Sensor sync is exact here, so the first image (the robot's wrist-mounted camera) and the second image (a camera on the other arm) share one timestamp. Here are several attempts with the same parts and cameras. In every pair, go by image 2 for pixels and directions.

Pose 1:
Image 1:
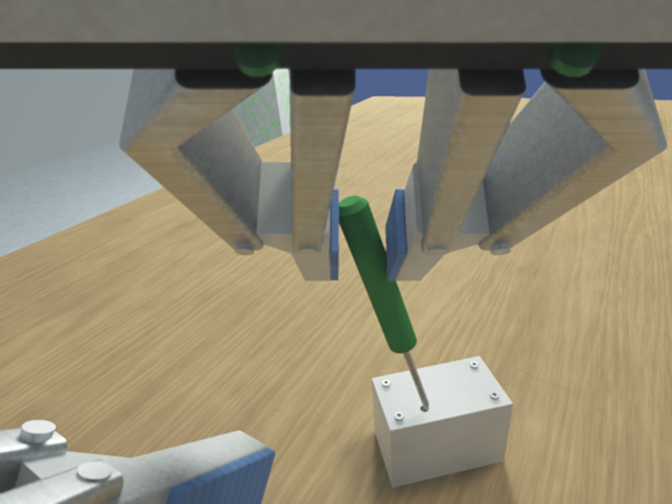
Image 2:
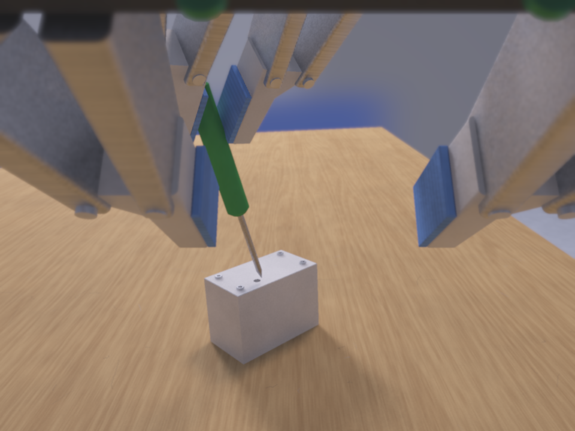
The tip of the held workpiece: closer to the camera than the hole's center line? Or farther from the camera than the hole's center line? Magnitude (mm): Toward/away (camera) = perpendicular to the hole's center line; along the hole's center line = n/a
3 mm closer
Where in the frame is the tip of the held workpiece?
(261, 277)
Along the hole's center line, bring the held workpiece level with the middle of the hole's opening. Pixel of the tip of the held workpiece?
(261, 282)
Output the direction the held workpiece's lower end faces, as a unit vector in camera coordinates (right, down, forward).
[0.25, 0.87, 0.43]

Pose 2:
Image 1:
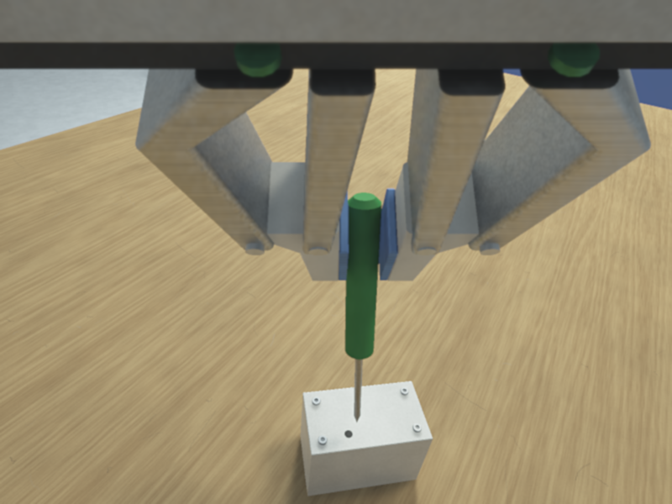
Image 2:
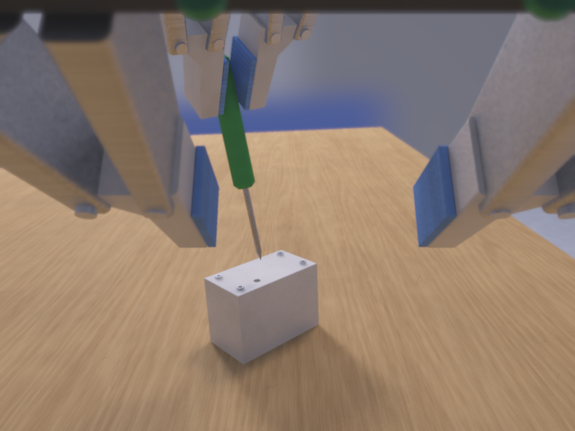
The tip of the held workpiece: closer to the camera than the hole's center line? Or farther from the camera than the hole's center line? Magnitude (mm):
0 mm
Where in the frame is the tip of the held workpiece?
(260, 259)
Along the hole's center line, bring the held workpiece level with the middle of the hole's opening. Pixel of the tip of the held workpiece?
(262, 280)
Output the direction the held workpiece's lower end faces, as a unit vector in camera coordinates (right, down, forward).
[0.19, 0.96, 0.21]

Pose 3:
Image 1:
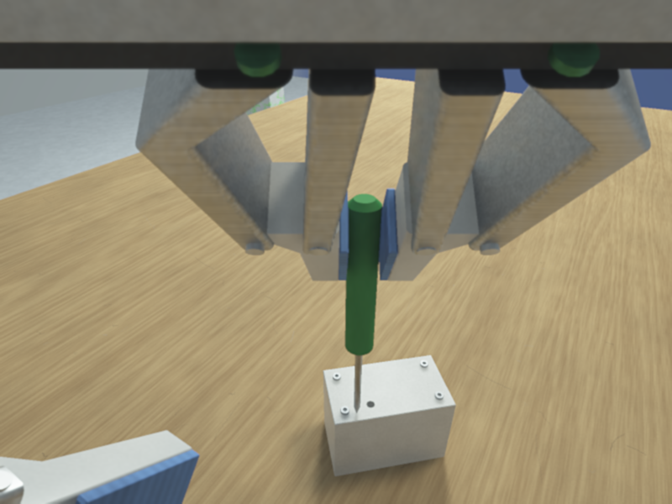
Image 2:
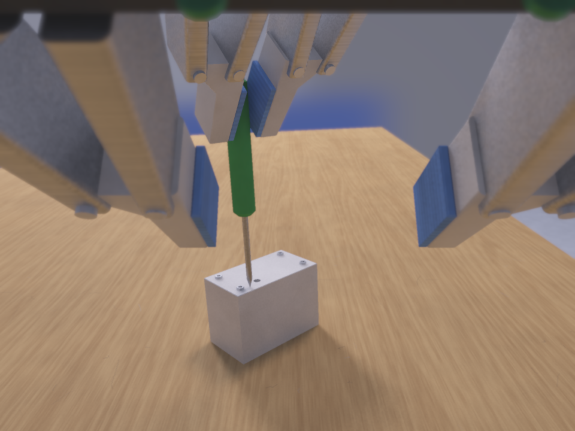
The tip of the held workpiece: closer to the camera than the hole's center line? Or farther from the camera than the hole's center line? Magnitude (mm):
7 mm closer
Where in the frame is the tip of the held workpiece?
(250, 286)
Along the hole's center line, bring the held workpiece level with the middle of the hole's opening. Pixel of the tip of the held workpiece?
(250, 287)
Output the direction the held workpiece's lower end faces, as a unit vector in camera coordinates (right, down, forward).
[0.04, 0.95, 0.30]

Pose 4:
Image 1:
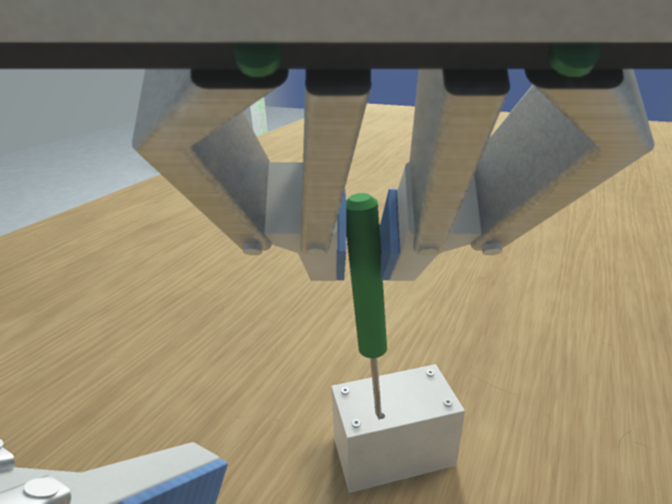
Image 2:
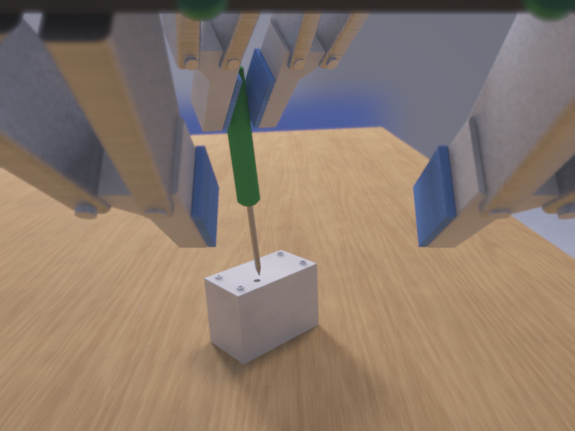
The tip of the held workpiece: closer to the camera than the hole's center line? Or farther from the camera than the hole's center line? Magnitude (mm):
7 mm closer
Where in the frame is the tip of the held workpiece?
(259, 275)
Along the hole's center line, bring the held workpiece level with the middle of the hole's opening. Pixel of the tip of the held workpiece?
(260, 286)
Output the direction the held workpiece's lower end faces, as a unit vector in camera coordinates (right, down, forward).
[0.10, 0.94, 0.34]

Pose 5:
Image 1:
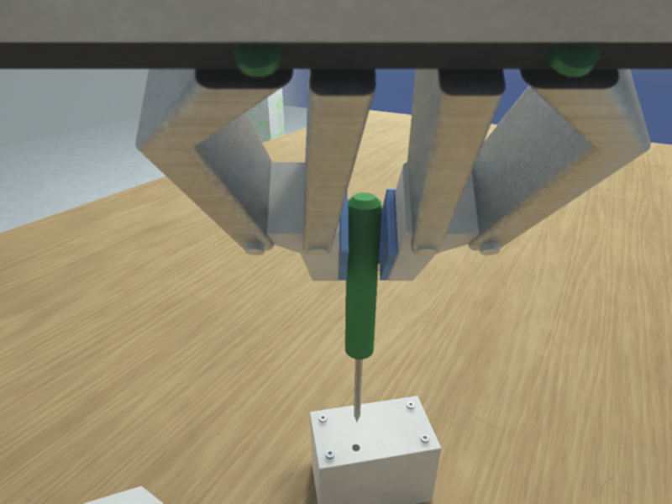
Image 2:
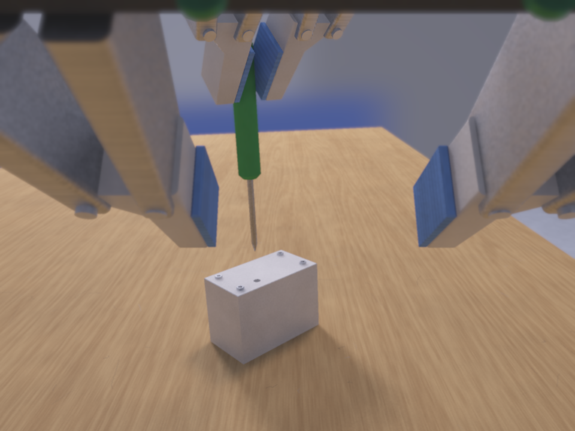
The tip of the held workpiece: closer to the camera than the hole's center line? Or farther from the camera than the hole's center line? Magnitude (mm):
0 mm
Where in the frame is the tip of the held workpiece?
(255, 251)
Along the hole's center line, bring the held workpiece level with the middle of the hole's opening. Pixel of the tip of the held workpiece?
(257, 280)
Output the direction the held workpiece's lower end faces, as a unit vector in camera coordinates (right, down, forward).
[0.04, 0.95, 0.30]
